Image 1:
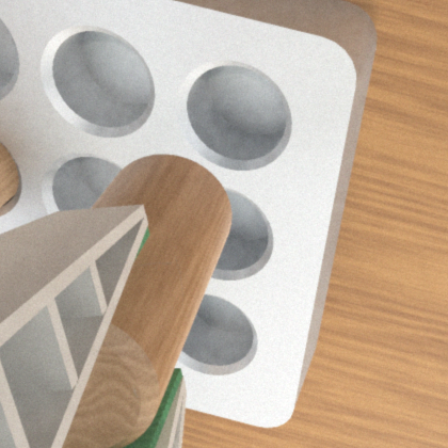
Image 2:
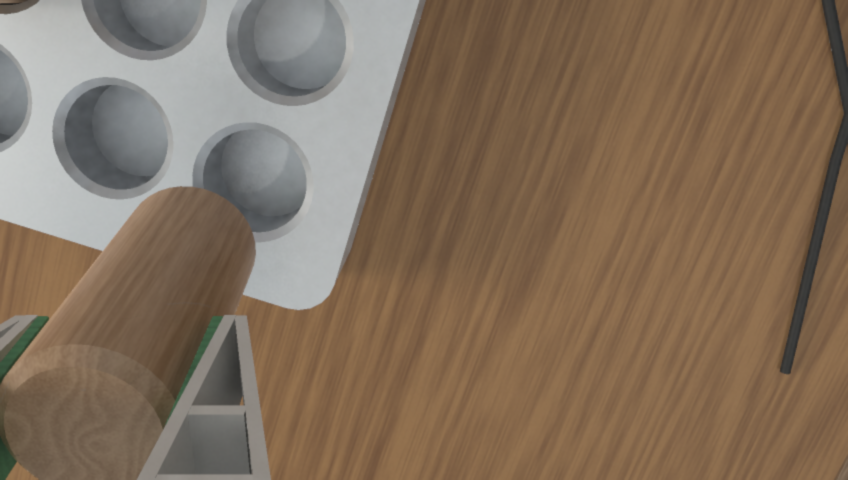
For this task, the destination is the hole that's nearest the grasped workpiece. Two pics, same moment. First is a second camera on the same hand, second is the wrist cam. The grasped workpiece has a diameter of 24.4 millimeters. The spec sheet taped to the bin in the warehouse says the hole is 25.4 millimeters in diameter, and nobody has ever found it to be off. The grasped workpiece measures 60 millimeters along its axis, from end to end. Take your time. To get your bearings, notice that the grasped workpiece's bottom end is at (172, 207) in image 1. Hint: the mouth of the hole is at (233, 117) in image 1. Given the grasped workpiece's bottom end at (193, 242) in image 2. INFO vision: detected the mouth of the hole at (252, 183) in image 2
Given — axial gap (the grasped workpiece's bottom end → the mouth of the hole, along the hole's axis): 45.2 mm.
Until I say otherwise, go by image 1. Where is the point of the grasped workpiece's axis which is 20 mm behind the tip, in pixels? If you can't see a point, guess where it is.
(145, 254)
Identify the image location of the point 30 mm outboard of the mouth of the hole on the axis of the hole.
(190, 171)
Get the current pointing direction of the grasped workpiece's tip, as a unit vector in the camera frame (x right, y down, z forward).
[0.00, -0.41, 0.91]
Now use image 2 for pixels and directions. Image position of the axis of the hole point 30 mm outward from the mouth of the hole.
(217, 214)
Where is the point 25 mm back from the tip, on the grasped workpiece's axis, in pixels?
(157, 305)
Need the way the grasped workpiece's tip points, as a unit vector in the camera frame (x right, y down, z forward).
[0.00, -0.41, 0.91]
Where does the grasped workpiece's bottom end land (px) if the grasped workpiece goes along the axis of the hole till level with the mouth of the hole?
(251, 190)
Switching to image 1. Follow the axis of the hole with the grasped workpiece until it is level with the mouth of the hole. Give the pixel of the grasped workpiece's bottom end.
(240, 118)
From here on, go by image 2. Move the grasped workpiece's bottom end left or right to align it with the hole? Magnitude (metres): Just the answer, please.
0.0005 m right
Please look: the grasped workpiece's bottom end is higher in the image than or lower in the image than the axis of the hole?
Lower
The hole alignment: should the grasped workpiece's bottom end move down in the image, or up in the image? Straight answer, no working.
Up
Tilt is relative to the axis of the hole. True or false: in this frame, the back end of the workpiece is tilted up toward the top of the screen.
False
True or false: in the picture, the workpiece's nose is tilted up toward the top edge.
True
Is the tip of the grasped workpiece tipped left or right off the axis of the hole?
Left
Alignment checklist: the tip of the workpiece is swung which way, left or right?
left
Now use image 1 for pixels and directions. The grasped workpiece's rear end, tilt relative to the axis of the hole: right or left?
Right
